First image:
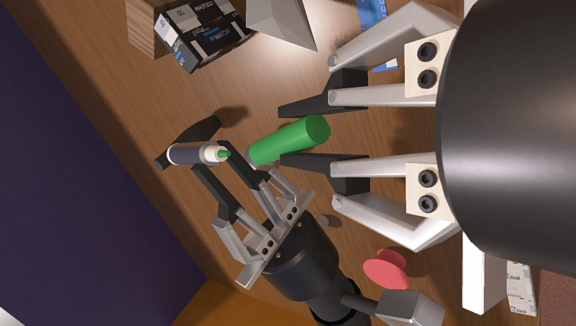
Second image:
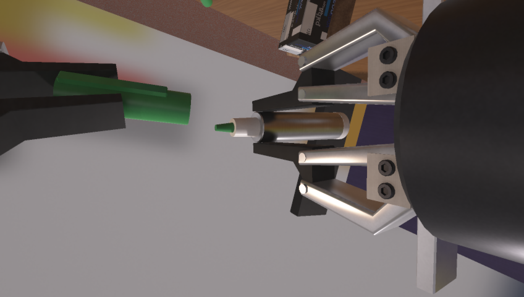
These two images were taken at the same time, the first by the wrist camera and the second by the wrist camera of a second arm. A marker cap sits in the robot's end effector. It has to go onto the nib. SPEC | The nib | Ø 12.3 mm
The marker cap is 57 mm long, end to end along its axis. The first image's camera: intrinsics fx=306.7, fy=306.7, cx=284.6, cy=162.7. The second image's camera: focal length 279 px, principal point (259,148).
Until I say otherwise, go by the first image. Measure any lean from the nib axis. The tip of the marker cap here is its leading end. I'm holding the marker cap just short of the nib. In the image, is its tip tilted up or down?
Down

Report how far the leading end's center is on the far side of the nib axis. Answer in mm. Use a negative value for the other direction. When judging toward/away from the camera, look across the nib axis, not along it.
13.3

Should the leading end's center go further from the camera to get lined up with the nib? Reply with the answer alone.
no

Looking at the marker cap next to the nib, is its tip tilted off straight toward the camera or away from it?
Its tip is tilted off away from the camera.

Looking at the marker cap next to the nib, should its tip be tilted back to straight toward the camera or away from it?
Its tip should be tilted back toward the camera.
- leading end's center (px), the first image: (259,153)
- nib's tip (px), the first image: (228,153)
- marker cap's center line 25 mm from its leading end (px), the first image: (281,143)
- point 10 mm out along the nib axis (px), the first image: (236,153)
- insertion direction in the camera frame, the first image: [-0.62, -0.02, 0.78]
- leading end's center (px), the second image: (189,109)
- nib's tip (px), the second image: (215,127)
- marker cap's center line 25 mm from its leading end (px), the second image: (137,102)
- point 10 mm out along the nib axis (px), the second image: (198,128)
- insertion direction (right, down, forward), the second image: [0.87, -0.05, 0.48]
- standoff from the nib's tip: 17.5 mm
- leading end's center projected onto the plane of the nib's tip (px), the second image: (220,109)
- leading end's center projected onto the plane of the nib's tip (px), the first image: (245,153)
